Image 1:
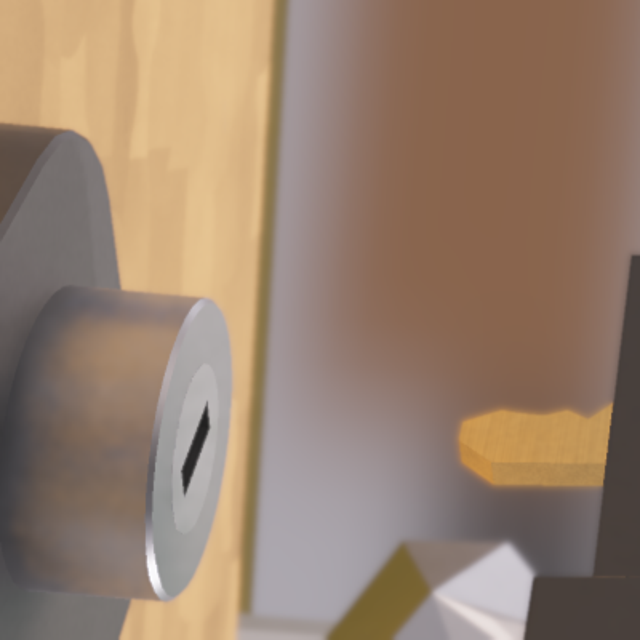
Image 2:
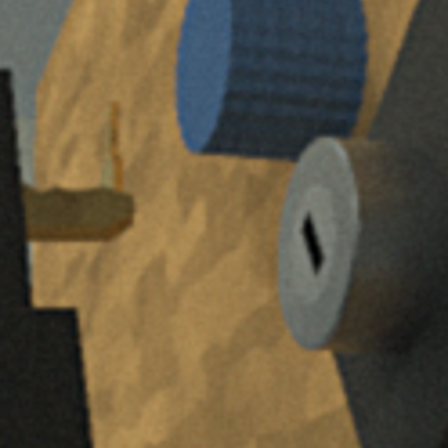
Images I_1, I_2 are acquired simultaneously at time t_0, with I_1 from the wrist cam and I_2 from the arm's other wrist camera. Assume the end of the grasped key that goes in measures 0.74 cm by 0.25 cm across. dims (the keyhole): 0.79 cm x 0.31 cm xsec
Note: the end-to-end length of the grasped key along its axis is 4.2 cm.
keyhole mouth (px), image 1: [195, 448]
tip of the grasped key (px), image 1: [461, 441]
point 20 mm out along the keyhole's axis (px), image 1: [450, 470]
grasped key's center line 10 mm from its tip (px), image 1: [584, 443]
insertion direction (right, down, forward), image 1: [-0.99, -0.10, -0.06]
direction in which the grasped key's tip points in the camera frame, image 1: [-1.00, -0.01, 0.00]
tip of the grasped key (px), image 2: [132, 210]
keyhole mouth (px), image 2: [312, 243]
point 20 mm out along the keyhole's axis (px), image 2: [140, 231]
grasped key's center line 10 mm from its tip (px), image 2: [42, 210]
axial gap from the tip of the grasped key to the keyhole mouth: 20 mm
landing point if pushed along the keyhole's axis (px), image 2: [306, 223]
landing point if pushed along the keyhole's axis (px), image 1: [206, 419]
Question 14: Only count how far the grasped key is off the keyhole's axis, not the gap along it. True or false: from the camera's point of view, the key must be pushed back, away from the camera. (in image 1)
False
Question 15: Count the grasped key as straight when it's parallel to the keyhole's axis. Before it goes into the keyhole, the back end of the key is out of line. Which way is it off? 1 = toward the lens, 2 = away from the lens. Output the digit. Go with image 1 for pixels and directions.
1
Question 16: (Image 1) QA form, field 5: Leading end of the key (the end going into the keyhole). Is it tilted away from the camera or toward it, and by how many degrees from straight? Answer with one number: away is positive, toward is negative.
4°
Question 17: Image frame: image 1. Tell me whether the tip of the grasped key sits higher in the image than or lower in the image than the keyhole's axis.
higher
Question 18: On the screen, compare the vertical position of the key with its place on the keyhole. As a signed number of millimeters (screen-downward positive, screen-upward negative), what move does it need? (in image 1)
+2 mm
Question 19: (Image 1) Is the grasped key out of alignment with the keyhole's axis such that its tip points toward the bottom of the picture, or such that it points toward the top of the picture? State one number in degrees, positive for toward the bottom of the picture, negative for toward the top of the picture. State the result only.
4
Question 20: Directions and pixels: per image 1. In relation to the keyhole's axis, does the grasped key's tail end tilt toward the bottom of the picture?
no
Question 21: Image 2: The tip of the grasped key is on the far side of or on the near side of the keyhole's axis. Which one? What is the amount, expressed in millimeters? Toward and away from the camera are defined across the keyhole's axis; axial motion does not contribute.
3 mm to the far side
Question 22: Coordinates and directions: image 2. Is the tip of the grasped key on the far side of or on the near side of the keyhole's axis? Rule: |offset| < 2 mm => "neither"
far side
